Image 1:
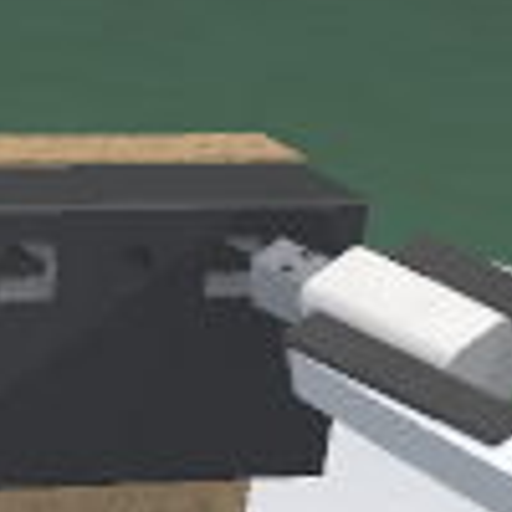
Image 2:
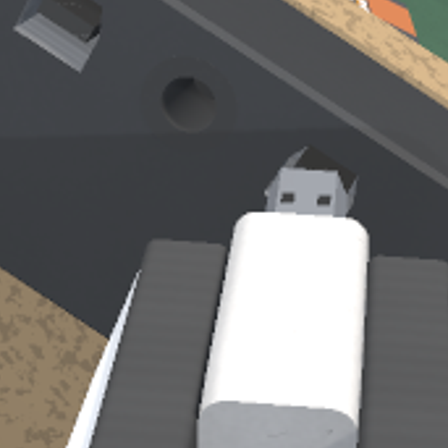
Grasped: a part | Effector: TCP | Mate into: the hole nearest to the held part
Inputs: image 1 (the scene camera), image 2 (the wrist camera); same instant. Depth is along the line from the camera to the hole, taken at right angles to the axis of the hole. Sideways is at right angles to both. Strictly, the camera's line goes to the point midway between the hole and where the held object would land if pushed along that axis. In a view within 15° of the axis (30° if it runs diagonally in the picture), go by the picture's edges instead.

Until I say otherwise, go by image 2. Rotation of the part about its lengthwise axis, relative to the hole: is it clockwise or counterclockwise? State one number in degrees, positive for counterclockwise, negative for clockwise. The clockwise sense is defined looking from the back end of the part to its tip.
27
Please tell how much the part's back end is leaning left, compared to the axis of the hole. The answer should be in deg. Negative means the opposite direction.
-10
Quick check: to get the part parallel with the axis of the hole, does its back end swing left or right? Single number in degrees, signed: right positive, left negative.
-10
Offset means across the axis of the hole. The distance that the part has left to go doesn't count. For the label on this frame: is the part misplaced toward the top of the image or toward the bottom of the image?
Top
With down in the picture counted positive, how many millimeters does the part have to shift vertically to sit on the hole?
2.0 mm
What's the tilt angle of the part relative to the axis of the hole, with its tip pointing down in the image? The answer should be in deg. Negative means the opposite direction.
-10
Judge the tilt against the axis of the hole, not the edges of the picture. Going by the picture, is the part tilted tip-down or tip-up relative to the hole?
tip-up
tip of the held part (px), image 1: (269, 268)
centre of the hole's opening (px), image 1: (235, 266)
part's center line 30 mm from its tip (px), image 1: (434, 349)
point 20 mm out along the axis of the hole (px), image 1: (316, 312)
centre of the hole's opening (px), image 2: (315, 188)
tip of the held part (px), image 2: (308, 199)
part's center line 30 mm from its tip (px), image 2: (284, 392)
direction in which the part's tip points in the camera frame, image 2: [0.06, -0.51, 0.86]
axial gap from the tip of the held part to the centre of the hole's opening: 8.0 mm
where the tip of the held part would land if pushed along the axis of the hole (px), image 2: (325, 171)
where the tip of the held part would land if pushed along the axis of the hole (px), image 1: (238, 250)
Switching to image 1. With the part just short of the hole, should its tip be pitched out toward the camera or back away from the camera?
Back away from the camera
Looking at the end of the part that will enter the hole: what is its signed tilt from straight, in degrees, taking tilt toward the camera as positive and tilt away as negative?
14°
